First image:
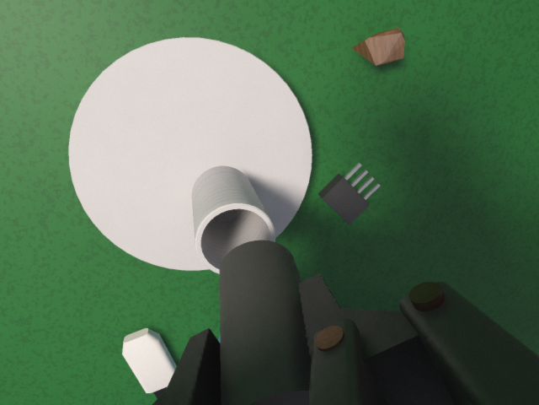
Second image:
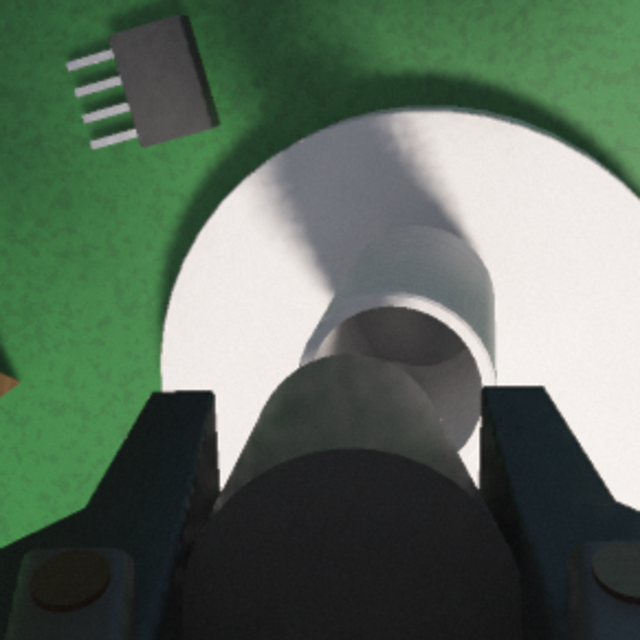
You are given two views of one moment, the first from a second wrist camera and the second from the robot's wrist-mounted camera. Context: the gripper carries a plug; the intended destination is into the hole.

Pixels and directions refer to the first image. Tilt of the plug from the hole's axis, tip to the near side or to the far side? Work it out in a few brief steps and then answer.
If it were straight, the plug would be seen about 33° from end-on
It's seen about 43° from end-on
Its tail end leans 43 - 33 = 10° to the far side, so its tip points to the near side
Answer: Near side
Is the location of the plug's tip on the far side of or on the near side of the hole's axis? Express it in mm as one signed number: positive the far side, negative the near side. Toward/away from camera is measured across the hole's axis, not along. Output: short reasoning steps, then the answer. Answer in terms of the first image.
The first image: tip at (257, 270), hole at (236, 241)
The second image: tip at (348, 449), hole at (395, 391)
Let g be the gap along the axis, d the offset away from the first image's camera, and s the offset to the right in the first image
s ≈ 3.2 mm
In the first image it looks 9.1 mm out along the axis: 0.47 g + 0.88 d - 0.03 s = 9.1
In the second image it looks 7.3 mm out along the axis: 0.36 g - 0.93 d = 7.3
Solving: g = 19.9 mm, d = -0.2 mm
Answer: -0.2
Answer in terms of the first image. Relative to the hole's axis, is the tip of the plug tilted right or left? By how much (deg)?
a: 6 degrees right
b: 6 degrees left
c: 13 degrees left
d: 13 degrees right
a
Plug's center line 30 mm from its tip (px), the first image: (276, 371)
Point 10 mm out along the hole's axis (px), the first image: (240, 256)
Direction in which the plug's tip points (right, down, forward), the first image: [-0.15, -0.53, 0.83]
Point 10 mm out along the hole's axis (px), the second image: (387, 421)
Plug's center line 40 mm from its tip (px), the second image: (351, 616)
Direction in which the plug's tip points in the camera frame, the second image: [0.01, 0.04, 1.00]
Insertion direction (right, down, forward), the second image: [0.15, -0.10, 0.98]
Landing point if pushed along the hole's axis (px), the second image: (370, 384)
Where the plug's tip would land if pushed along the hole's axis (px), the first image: (246, 238)
